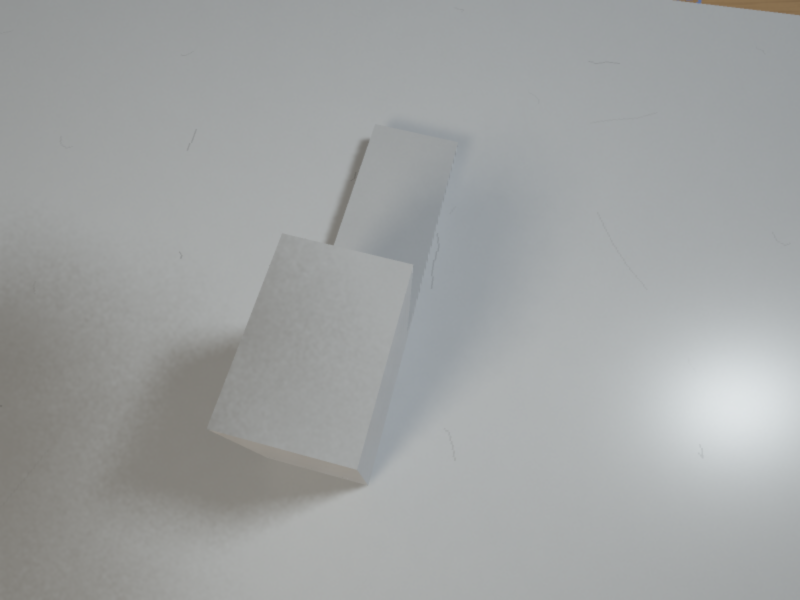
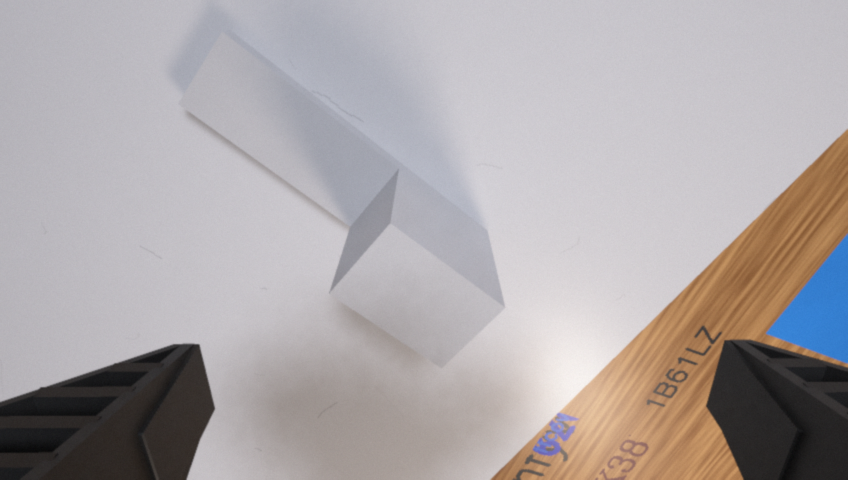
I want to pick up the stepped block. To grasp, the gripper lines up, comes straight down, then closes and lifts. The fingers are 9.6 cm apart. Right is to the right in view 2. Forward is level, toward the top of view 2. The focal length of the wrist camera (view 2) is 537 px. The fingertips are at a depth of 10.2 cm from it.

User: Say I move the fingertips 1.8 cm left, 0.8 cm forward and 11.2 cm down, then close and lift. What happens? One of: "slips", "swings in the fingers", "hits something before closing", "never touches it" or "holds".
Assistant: never touches it

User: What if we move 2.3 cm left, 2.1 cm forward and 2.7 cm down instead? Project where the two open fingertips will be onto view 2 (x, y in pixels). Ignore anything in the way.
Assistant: (130, 219) and (568, 214)

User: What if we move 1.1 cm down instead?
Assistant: (227, 342) and (689, 339)

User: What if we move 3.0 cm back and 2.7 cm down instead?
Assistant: (267, 398) and (636, 396)

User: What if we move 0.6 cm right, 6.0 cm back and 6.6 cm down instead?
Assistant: (326, 385) and (600, 384)

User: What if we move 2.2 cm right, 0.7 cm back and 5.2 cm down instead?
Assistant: (357, 275) and (699, 272)

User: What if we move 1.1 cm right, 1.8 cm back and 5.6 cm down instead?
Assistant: (324, 299) and (647, 296)

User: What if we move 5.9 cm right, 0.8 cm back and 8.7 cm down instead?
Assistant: (477, 226) and (760, 223)
